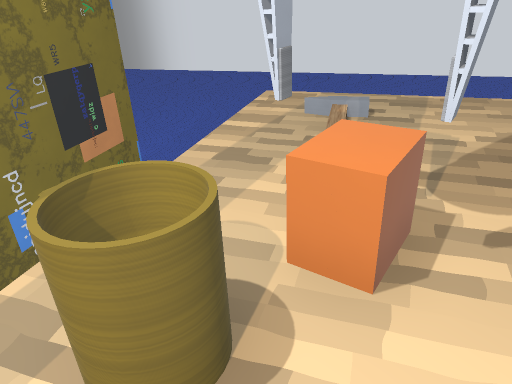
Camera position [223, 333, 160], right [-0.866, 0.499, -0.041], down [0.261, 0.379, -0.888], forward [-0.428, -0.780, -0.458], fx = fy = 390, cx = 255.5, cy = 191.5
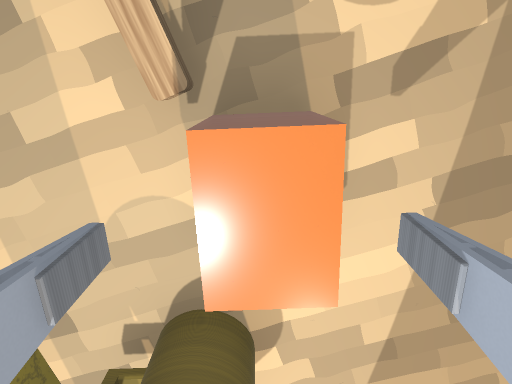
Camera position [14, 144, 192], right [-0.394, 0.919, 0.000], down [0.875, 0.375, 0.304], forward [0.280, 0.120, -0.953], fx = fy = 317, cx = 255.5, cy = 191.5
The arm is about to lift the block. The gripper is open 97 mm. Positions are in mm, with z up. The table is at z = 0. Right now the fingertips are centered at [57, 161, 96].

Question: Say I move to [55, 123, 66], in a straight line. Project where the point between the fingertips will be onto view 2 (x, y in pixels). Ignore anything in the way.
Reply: [169, 166]

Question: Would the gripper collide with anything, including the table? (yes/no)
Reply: yes
